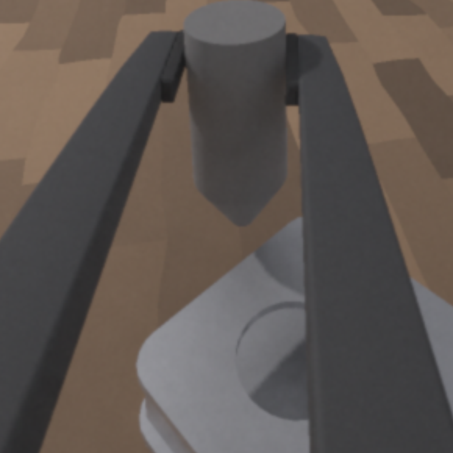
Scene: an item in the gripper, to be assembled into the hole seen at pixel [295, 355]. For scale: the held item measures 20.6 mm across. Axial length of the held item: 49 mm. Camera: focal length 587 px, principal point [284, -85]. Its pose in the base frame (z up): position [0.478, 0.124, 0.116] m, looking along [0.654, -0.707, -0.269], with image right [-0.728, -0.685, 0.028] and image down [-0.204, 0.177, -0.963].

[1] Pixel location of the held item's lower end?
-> [242, 217]
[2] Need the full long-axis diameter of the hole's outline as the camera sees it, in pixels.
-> 122
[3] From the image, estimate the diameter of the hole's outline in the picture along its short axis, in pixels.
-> 117
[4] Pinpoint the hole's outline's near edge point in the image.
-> [297, 420]
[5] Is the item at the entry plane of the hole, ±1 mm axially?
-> yes
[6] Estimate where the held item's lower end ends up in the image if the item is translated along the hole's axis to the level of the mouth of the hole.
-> [242, 218]
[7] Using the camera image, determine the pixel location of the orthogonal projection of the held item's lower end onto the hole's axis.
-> [295, 354]
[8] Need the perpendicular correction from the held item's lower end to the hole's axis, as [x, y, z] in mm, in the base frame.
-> [-29.3, 14.6, 0.0]
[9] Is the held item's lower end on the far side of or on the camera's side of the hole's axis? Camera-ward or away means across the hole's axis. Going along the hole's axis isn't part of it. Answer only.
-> far side
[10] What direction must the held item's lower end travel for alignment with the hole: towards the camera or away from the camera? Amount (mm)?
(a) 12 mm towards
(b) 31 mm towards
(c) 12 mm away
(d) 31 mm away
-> b
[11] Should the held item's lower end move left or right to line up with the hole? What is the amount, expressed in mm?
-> 11 mm right
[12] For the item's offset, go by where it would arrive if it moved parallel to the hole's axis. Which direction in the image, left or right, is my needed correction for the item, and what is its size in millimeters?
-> Right, 11 mm
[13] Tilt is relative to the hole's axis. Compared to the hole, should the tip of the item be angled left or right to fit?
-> Left.
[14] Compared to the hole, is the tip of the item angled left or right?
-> Right.
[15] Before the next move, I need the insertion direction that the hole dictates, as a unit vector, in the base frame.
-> [0.00, 0.00, -1.00]
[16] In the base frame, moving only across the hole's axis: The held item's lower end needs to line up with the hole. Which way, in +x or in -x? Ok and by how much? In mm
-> 29 mm -x
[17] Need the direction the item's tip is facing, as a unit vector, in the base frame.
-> [-0.03, -0.03, -1.00]
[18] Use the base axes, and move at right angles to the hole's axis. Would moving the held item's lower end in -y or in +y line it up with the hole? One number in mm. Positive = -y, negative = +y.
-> -15
